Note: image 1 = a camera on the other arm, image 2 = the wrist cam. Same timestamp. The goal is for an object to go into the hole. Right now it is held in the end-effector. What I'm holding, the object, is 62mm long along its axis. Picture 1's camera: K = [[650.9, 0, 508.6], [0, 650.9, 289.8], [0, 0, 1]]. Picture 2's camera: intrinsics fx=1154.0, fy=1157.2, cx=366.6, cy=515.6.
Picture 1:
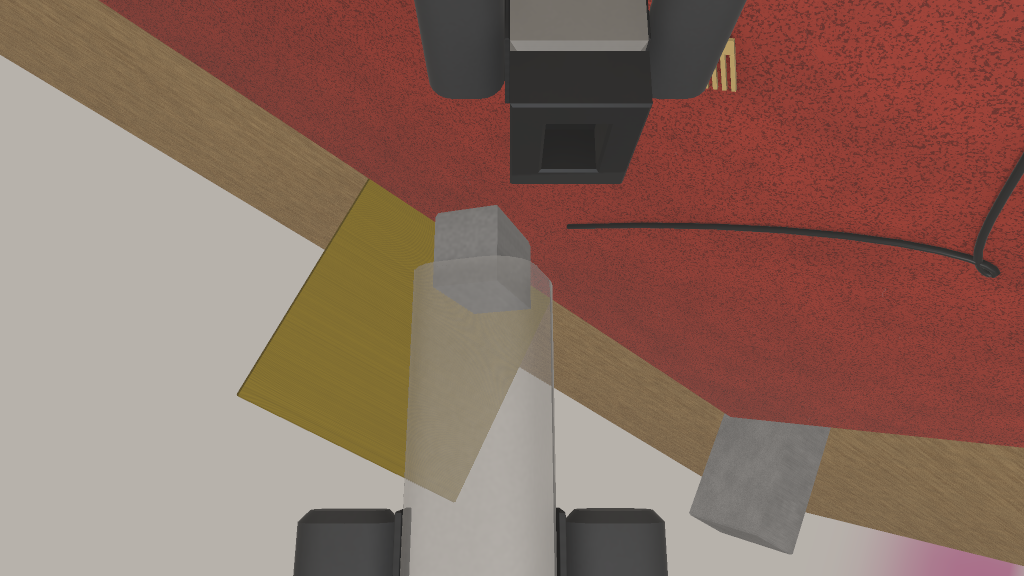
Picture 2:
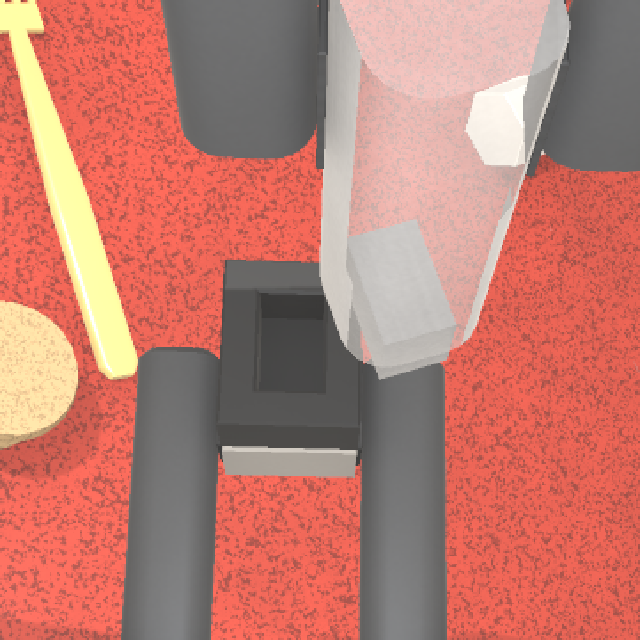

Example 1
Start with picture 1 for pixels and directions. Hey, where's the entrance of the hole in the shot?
(572, 150)

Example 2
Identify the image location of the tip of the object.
(485, 227)

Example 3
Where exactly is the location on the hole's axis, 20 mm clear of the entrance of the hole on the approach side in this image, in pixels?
(576, 263)

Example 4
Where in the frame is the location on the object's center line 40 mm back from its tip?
(481, 499)

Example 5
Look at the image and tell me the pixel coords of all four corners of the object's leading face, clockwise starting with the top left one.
(438, 213), (496, 204), (528, 241), (475, 247)

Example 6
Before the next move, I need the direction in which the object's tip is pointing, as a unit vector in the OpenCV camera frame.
[0.00, -0.96, 0.29]

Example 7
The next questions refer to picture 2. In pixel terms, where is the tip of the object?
(393, 321)

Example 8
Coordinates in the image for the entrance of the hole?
(290, 340)

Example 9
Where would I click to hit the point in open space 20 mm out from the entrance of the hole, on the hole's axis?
(289, 272)

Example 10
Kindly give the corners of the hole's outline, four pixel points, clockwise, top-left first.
(259, 291), (324, 293), (322, 390), (256, 388)

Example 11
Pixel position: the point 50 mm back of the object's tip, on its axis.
(433, 84)

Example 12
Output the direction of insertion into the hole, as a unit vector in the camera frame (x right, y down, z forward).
[-0.05, 0.31, 0.95]

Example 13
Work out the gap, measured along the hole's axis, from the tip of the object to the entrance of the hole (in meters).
0.016 m

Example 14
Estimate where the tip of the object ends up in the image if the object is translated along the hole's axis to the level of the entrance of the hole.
(385, 370)

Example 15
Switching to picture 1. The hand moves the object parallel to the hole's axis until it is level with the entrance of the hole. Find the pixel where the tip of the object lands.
(486, 136)

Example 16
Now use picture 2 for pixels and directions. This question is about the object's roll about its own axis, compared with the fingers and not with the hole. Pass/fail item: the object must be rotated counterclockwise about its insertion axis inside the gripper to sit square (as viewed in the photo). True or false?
False

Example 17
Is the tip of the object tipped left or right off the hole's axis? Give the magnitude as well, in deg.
left, 0.2°

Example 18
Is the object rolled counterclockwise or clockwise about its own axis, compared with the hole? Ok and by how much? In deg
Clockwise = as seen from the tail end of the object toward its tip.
counterclockwise, 18.9°

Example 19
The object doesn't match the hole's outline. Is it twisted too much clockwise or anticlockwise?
anticlockwise

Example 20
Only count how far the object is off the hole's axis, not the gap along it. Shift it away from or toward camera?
Away

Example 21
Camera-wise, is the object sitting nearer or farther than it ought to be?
nearer

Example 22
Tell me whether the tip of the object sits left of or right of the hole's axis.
right

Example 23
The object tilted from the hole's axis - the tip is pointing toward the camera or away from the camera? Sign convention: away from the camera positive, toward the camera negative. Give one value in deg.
1.1
